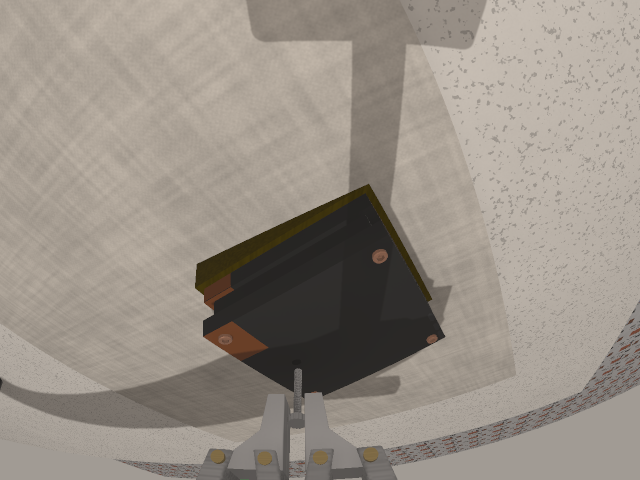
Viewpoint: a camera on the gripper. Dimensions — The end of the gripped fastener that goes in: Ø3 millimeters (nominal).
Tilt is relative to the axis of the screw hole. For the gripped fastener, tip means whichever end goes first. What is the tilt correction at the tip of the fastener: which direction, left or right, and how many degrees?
Left, 9°

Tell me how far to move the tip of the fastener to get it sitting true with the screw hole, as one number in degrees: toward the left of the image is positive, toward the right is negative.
9°

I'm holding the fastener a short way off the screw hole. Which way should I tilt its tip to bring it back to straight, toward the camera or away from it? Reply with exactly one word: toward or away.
toward

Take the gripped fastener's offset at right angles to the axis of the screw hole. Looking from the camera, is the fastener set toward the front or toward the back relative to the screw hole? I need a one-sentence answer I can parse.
It is set toward the back.
